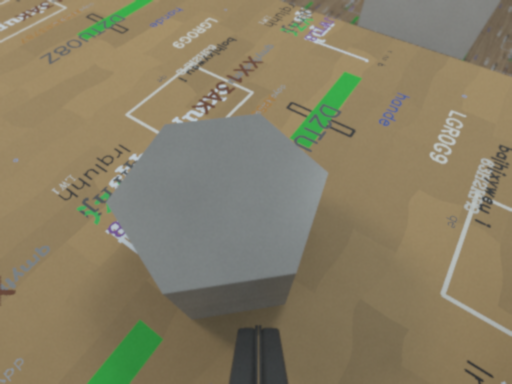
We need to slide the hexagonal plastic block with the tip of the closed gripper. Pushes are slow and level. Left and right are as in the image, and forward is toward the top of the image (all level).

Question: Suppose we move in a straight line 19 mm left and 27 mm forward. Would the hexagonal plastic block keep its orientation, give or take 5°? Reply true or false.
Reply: false

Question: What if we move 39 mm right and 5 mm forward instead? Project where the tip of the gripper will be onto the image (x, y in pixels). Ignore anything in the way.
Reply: [373, 323]
